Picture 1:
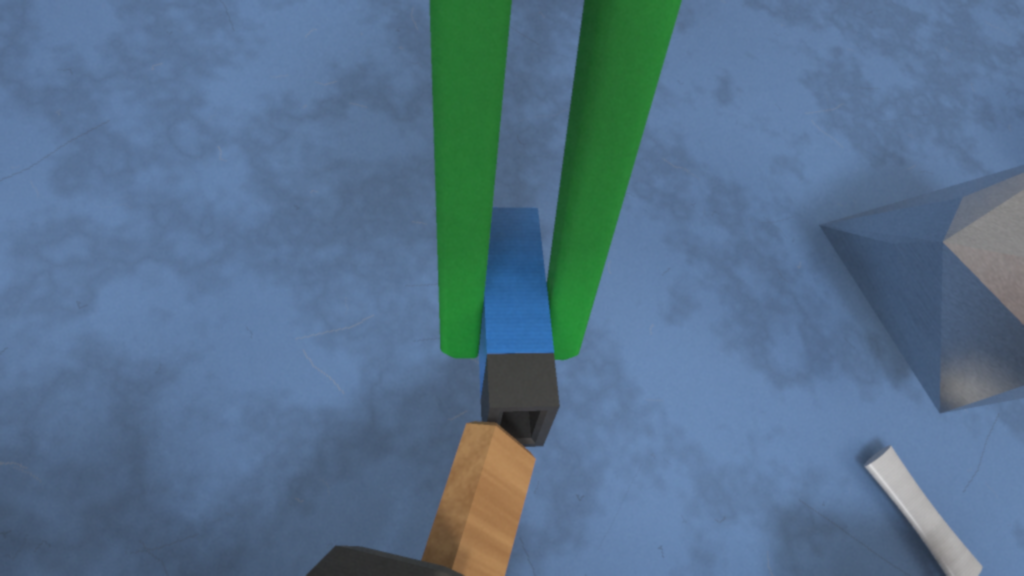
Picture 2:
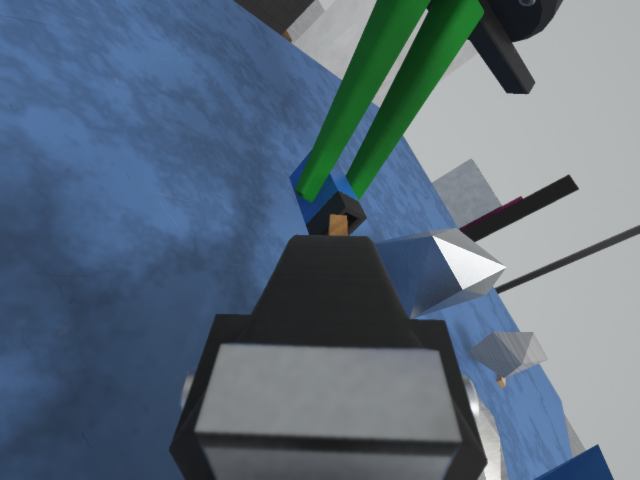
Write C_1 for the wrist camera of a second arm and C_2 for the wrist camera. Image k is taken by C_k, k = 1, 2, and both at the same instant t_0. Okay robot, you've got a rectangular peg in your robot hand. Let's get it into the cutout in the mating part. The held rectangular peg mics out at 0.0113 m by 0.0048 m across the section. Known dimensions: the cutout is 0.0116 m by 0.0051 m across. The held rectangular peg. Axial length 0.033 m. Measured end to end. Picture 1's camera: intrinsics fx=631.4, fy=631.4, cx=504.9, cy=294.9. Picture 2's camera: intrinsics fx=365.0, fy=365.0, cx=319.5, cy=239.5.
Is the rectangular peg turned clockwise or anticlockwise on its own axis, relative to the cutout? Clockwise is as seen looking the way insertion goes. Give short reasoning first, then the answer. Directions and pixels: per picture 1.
Across its leading end, its midline runs from [493, 436] to [513, 438]
Matched to the cutout, that would run from [491, 433] to [515, 440]
So it's rolled about 35° anticlockwise
Final answer: Anticlockwise
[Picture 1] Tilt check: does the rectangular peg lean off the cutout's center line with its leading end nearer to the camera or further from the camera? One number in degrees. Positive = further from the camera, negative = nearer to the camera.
-2
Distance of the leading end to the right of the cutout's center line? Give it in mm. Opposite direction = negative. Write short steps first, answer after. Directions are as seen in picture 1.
Leading end at [503, 437], cutout at [518, 428]
Gap along the axis ≈ 1.4 mm
Pushed straight in, it lands at [502, 427]
Its miss has a component of 15.6 px to the left
Scale that way ≈ 7.2 px/mm
Offset = 15.6 / 7.2 = 2.2 mm
Final answer: -2.2
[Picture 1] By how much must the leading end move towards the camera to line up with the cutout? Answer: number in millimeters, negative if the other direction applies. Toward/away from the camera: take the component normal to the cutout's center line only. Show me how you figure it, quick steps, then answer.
Picture 1: leading end at [503, 437], cutout at [518, 428]
Picture 2: leading end at [336, 229], cutout at [339, 230]
Let g be the gap along the axis, d the offset away from picture 1's camera, and s the offset to the right in picture 1
s ≈ -2.2 mm
In picture 1 it looks 1.0 mm out along the axis: 0.94 g + 0.35 d = 1.0
In picture 2 it looks -0.7 mm across the axis (right is positive): -0.79 d + 0.62 s = -0.7
Solving: g = 1.4 mm, d = -0.8 mm
Final answer: -0.8
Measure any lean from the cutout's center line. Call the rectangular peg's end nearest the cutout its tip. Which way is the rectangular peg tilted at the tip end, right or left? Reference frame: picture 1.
Right
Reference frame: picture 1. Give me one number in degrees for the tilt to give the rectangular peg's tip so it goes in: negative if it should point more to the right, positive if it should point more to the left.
+19°
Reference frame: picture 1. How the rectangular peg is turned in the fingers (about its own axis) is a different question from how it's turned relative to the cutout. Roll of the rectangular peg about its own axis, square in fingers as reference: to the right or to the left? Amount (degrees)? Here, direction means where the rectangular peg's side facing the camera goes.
Right, 4°
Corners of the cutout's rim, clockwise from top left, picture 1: [503, 413], [542, 412], [531, 442], [497, 443]
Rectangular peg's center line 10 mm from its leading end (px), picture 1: [481, 509]
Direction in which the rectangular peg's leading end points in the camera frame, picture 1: [0.28, -0.83, 0.48]
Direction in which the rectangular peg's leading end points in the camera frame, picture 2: [0.04, -0.60, 0.80]
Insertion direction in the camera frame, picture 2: [-0.26, -0.70, 0.66]
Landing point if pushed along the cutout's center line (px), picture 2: [335, 226]
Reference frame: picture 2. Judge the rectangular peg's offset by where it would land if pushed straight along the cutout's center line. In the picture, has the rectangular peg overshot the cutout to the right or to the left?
It has overshot to the left.
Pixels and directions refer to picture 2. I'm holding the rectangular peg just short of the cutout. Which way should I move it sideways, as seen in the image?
Right.
